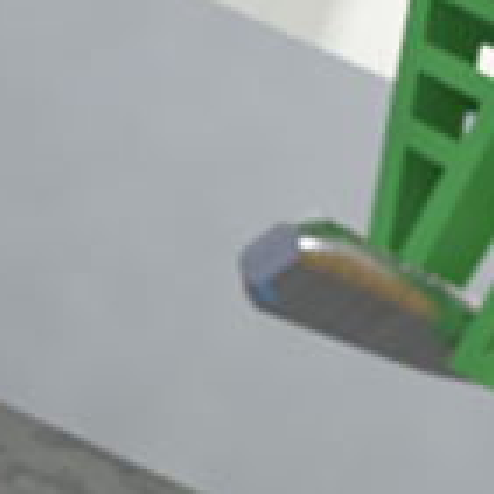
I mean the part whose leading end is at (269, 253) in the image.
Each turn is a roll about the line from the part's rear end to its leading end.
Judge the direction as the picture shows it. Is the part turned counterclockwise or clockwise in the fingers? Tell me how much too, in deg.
Clockwise, 27 deg
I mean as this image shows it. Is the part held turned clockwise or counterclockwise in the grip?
Clockwise
